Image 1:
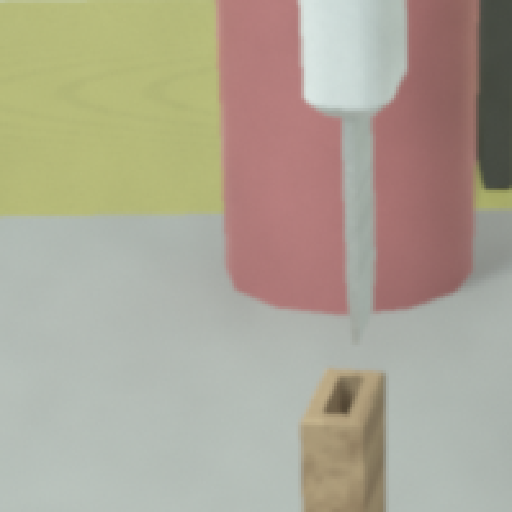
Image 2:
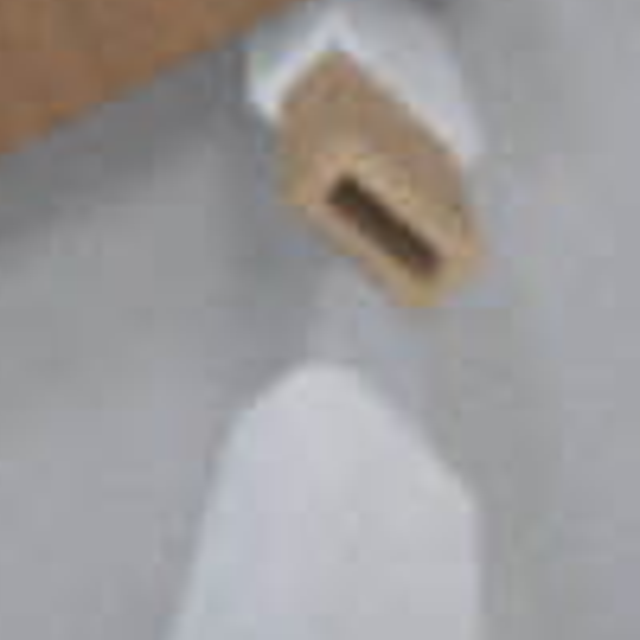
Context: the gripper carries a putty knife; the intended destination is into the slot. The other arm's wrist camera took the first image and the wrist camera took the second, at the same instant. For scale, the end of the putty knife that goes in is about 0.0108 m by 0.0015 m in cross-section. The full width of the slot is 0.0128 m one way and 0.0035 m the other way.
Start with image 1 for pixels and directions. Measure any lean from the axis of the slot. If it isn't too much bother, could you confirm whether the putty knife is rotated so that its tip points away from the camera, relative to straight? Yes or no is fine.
Yes

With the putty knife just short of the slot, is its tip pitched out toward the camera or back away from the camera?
Back away from the camera
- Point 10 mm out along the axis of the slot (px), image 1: (343, 326)
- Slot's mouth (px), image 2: (386, 230)
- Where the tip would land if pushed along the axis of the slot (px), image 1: (363, 395)
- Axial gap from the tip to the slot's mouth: 9.9 mm
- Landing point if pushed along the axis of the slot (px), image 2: (367, 251)

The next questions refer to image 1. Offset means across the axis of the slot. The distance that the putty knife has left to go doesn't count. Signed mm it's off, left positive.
-2.6 mm

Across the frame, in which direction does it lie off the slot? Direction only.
right
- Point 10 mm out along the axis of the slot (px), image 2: (394, 276)
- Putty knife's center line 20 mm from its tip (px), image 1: (359, 192)
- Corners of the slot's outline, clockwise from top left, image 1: (339, 374), (364, 376), (348, 415), (321, 413)
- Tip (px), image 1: (362, 327)
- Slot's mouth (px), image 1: (343, 394)
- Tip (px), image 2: (374, 298)

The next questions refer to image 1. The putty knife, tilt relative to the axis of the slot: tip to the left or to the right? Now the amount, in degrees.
1° right

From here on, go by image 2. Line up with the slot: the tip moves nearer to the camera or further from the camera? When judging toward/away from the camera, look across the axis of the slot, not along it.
Nearer

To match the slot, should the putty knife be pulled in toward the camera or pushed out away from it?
Pulled in
